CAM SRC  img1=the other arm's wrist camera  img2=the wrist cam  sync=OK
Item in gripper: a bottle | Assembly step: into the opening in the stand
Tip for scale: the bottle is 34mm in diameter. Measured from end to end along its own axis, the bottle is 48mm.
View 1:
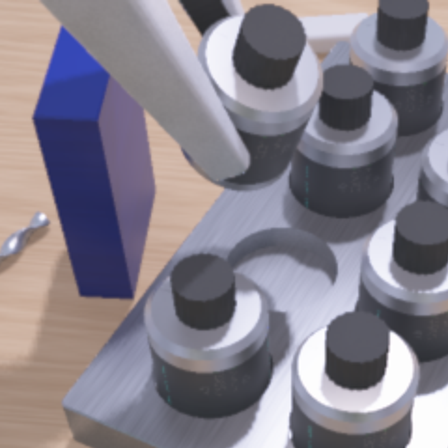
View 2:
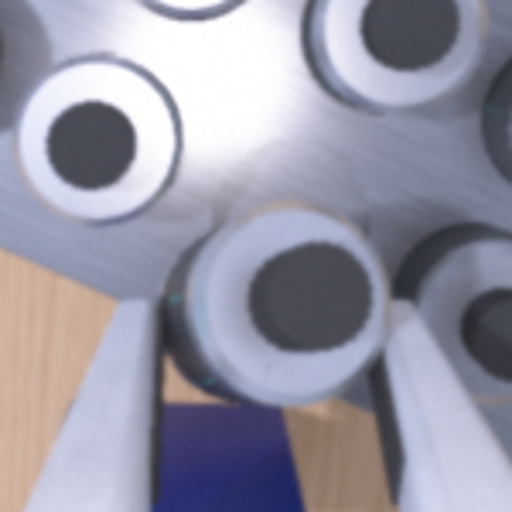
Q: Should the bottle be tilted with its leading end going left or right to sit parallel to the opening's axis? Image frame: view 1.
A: Right
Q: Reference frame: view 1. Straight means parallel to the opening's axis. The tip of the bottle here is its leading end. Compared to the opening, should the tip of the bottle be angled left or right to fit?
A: Right.
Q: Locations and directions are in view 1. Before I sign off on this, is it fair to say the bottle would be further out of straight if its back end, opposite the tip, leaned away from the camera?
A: No
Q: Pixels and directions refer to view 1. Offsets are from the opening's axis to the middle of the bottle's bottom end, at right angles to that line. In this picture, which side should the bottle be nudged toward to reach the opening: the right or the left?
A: It should be nudged toward the right.
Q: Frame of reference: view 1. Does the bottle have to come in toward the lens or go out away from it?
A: in
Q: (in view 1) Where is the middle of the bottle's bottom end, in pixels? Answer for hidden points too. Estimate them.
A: [234, 144]
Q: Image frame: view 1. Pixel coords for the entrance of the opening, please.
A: [281, 268]
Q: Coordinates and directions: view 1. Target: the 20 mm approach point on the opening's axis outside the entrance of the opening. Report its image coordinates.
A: [280, 222]
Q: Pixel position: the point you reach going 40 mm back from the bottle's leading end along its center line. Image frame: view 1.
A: [266, 53]
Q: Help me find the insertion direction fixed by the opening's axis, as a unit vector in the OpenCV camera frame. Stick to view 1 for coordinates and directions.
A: [-0.02, 0.54, 0.84]
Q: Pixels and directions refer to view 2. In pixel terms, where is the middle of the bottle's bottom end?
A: [240, 315]
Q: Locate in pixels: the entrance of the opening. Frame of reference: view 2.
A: [291, 218]
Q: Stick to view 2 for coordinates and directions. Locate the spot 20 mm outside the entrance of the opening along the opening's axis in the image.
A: [298, 231]
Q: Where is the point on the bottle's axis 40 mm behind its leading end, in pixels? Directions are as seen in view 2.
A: [304, 299]
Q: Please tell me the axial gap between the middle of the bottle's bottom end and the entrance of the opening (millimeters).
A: 38.4 mm
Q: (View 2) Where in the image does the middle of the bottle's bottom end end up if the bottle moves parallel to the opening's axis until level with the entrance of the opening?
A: [235, 279]
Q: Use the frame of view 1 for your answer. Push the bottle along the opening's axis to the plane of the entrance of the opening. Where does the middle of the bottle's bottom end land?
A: [240, 238]
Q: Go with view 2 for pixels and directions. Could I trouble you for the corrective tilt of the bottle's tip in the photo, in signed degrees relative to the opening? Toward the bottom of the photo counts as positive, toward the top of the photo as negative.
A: -16°
